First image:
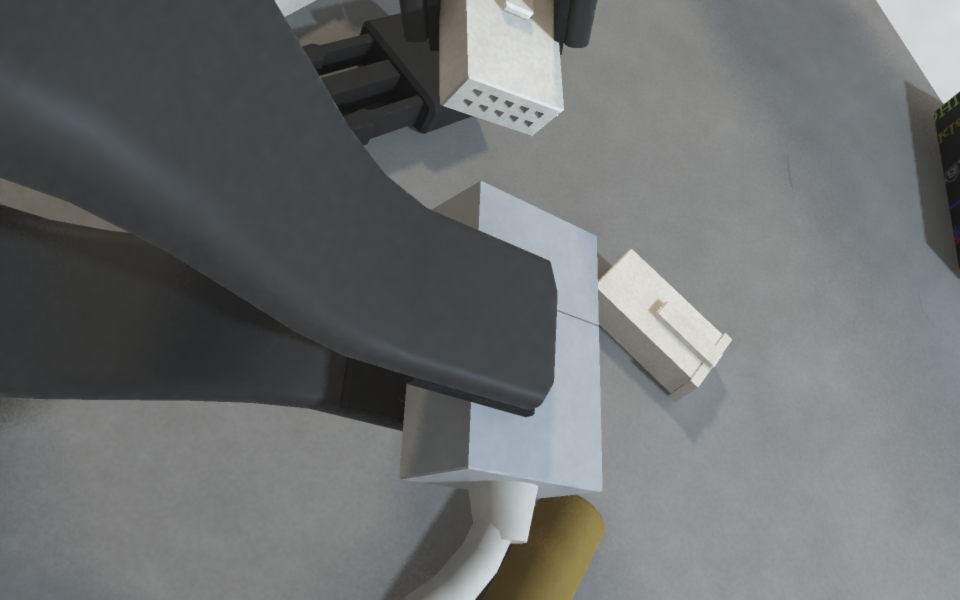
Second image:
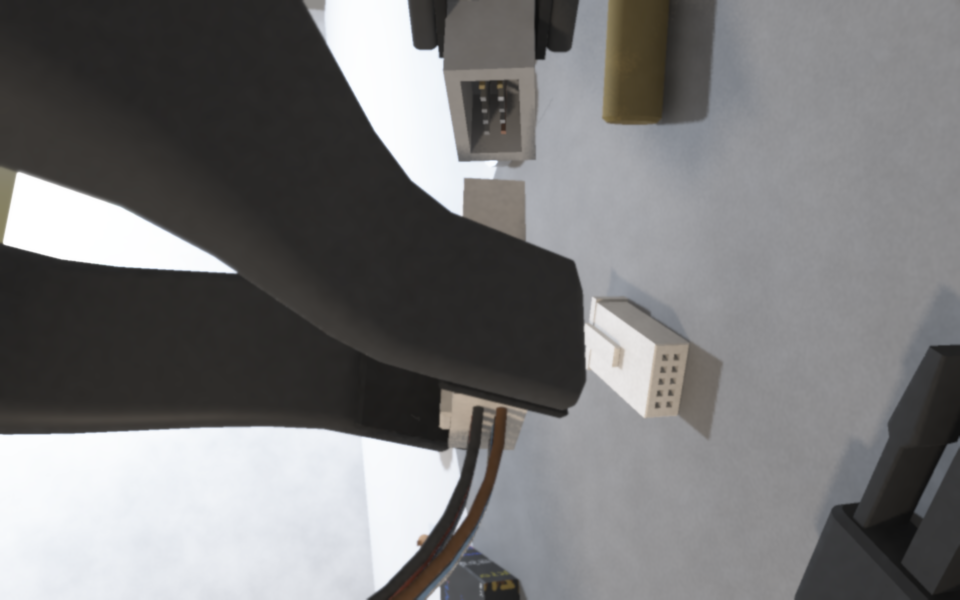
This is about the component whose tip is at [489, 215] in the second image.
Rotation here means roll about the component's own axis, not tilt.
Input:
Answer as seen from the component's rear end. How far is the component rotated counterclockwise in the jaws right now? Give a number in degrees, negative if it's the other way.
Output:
31.6
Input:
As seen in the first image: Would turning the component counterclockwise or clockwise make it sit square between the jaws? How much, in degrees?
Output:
Counterclockwise, 31.6°
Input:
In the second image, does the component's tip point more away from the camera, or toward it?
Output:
Away
